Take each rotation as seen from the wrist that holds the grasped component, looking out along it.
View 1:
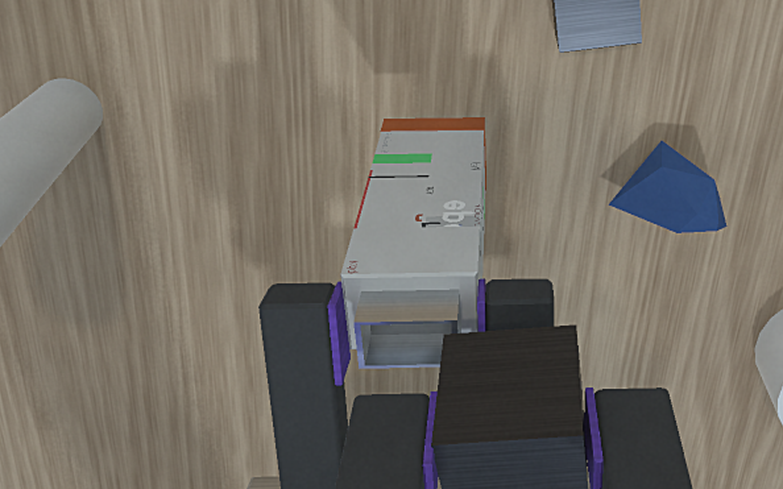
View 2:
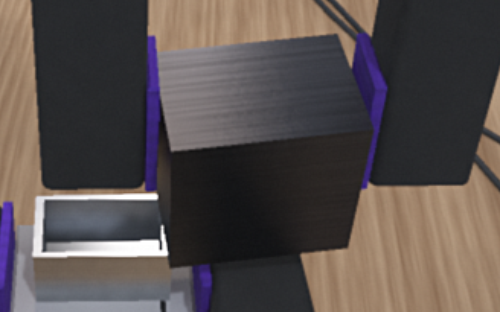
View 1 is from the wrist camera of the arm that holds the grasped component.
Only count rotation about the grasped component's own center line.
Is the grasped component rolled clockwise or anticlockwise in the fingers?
anticlockwise
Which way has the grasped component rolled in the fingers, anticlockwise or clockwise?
anticlockwise
